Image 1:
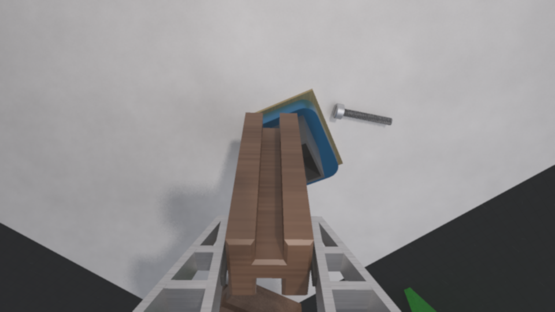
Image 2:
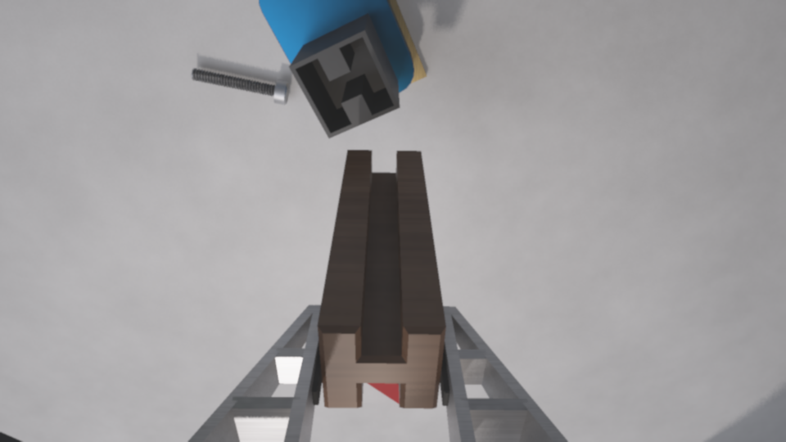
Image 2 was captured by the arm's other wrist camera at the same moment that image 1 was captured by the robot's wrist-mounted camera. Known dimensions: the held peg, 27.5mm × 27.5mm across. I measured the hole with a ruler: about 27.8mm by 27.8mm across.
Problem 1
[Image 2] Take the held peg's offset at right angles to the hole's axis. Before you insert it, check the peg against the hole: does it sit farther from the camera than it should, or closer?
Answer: Farther
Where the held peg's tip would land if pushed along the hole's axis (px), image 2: [384, 165]
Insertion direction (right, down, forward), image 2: [-0.01, -0.54, 0.84]
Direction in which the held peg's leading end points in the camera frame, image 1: [-0.01, -0.54, 0.84]
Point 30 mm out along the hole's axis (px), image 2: [338, 115]
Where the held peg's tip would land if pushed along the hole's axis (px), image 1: [271, 122]
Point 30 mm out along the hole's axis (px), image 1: [296, 197]

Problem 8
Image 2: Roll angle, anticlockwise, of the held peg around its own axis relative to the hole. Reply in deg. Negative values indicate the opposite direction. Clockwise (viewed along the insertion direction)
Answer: -25
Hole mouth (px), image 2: [345, 87]
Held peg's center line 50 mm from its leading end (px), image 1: [270, 190]

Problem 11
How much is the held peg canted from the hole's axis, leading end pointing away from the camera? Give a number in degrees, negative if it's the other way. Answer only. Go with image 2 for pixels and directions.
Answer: 0
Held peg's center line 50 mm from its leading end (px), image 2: [382, 259]

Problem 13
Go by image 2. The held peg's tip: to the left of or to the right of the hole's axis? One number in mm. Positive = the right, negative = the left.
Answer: 18.2
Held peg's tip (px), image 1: [271, 134]
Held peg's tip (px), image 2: [383, 181]
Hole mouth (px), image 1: [293, 167]
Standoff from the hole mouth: 14.1 mm

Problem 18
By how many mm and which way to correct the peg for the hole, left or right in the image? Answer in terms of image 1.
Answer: 12.7 mm right

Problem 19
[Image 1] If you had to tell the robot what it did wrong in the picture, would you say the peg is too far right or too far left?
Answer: I'd say it's too far left.
